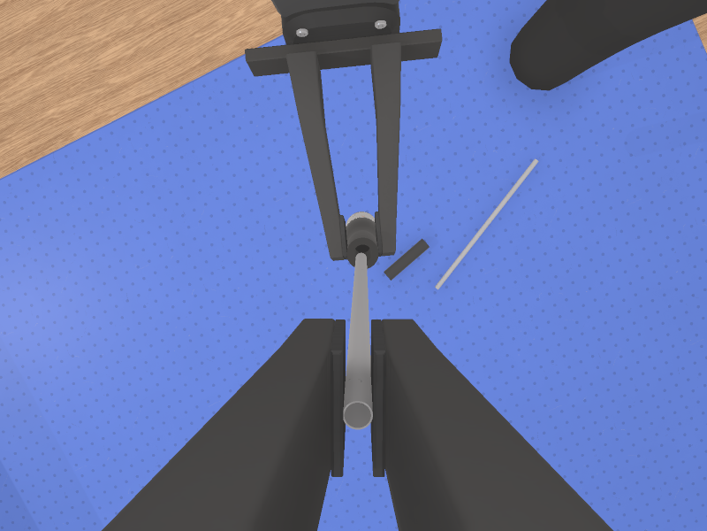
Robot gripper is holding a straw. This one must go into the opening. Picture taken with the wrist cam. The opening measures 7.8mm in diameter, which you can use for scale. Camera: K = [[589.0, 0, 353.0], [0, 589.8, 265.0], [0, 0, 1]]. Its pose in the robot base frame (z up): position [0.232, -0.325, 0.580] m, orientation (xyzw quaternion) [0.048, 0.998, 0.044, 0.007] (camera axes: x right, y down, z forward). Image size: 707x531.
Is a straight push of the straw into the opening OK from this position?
Yes. It's lined up and straight, so guide it straight in.
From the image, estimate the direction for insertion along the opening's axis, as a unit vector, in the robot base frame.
[-0.01, -0.07, -1.00]
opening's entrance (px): (362, 253)
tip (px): (361, 258)
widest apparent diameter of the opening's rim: 18 px
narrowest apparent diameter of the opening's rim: 18 px
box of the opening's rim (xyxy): [353, 244, 371, 262]
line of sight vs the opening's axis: 8°
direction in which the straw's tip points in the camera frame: [0.02, -0.16, 0.99]
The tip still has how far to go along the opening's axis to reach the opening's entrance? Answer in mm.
Can't tell exactly from nearly end-on: roughly 0 to 17 mm. A side view would help.
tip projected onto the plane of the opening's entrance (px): (361, 254)
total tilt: 0°
